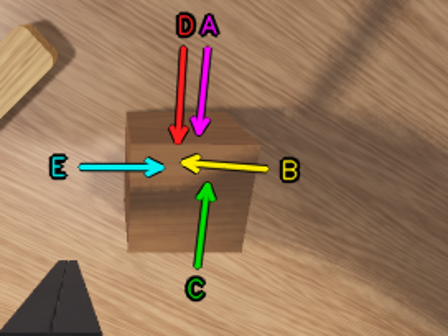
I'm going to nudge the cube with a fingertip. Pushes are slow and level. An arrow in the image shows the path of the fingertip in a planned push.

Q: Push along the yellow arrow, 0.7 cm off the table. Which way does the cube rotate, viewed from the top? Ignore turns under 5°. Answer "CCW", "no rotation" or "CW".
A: no rotation
